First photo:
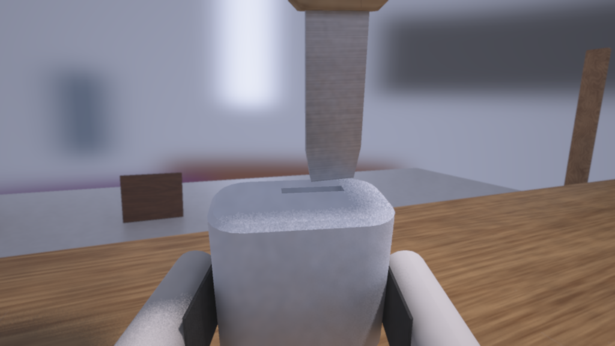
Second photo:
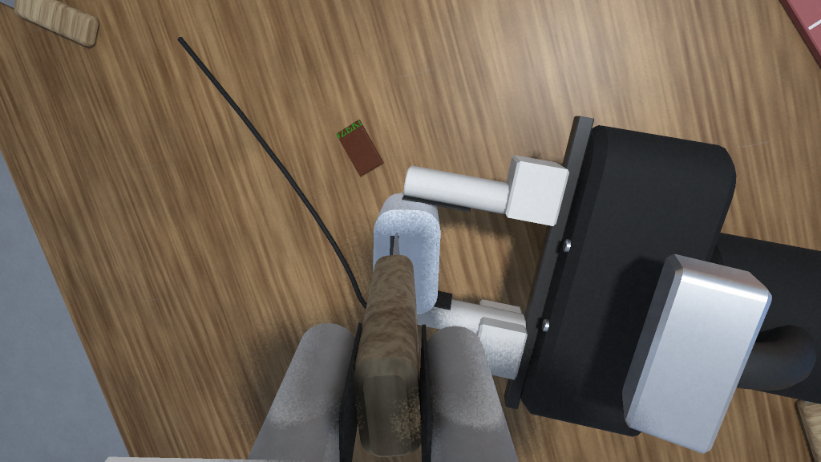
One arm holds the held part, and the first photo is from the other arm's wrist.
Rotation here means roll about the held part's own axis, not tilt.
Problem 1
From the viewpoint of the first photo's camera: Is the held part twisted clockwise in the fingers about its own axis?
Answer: no

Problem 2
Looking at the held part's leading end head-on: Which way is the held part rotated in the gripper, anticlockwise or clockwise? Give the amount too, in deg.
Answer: 6° clockwise

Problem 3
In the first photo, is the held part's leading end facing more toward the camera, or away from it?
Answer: away

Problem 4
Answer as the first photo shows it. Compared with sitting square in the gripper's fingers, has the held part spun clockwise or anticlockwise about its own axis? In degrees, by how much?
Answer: 6° anticlockwise
